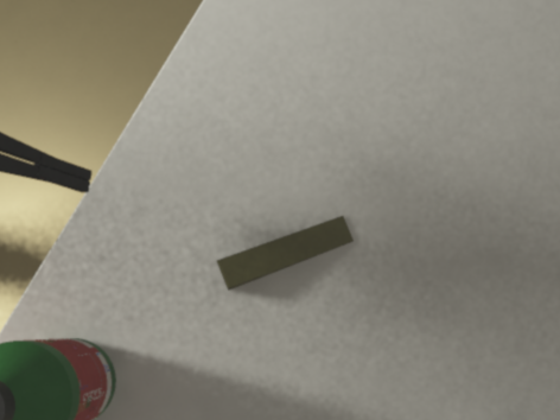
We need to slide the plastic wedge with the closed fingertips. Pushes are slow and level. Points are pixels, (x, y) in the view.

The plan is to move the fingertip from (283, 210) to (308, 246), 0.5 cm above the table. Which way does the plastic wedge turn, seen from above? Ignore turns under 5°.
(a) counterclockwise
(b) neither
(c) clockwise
c
